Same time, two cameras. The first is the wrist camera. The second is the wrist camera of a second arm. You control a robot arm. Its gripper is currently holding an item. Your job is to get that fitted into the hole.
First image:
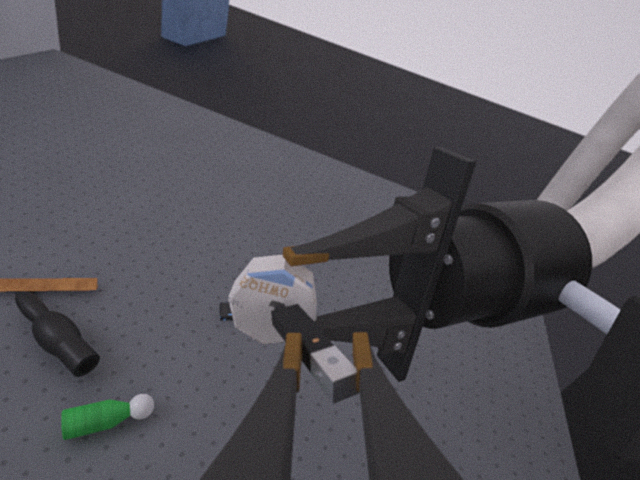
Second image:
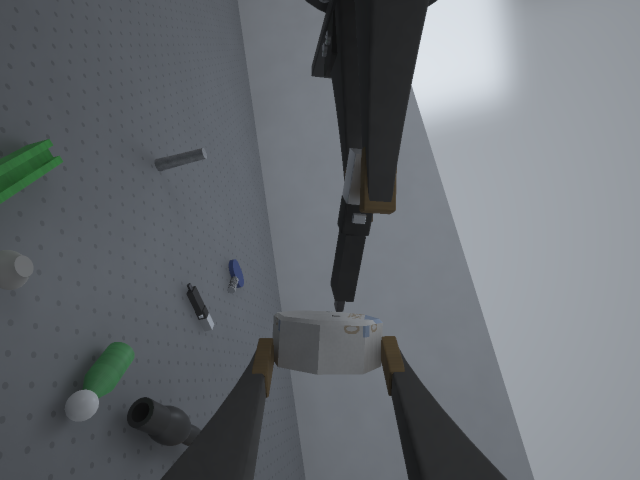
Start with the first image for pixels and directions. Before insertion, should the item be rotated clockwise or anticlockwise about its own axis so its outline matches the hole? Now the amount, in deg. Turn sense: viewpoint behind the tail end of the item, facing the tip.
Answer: clockwise, 16°
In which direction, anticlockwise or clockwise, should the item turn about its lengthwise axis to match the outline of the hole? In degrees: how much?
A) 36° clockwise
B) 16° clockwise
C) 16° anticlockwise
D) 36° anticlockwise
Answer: B
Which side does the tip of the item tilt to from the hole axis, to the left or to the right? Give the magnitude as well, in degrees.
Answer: left, 27°
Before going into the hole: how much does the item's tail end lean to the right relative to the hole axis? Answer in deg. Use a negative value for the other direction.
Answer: +27
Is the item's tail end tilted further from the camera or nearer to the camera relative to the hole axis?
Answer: nearer
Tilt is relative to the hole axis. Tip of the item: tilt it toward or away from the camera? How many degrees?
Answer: Toward, 7°
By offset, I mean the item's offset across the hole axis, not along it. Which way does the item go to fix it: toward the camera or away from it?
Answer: Away from the camera, 0.9 mm.
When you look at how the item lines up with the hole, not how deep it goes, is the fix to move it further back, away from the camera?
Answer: Yes
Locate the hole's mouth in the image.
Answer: (275, 304)
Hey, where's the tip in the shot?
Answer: (279, 306)
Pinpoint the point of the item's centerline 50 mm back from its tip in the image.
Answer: (339, 379)
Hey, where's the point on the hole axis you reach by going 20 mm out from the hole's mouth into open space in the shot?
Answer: (270, 332)
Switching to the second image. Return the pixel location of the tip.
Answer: (338, 308)
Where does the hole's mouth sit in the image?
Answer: (335, 316)
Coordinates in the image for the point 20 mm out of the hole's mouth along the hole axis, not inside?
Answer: (338, 258)
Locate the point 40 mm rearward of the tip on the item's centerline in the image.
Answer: (358, 197)
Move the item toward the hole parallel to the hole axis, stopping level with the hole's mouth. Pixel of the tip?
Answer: (338, 316)
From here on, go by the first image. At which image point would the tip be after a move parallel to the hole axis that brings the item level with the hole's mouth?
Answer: (279, 303)
